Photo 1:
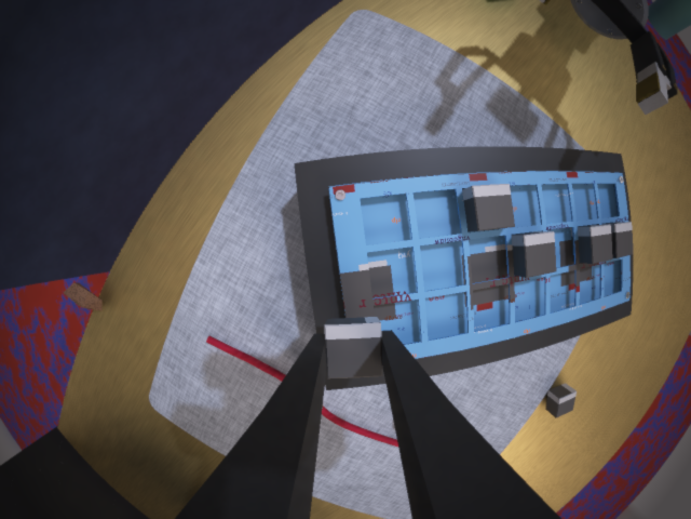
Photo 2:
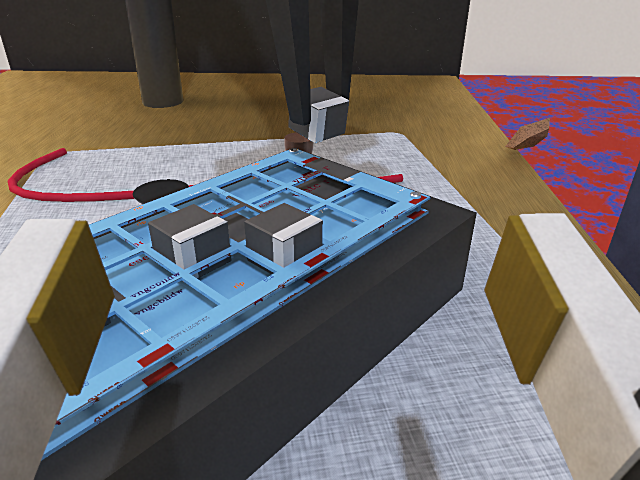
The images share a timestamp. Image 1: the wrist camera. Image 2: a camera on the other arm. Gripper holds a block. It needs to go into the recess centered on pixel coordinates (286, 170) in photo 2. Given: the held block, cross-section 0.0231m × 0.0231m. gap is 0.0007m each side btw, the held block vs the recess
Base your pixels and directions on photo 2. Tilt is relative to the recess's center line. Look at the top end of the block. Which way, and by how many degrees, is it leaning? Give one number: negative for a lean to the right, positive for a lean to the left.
-5°
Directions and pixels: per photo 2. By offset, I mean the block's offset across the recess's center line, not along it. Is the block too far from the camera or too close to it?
Too far from the camera, by 17.5 mm.
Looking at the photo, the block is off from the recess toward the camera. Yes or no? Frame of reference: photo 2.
No
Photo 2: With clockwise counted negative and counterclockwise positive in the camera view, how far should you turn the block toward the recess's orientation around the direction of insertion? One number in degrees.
+5°
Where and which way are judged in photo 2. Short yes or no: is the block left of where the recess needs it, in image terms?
No
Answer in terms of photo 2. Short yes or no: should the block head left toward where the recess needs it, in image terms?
Yes
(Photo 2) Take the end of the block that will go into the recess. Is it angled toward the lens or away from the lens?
Away from the lens
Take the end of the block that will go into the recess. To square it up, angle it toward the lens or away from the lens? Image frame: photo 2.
Toward the lens
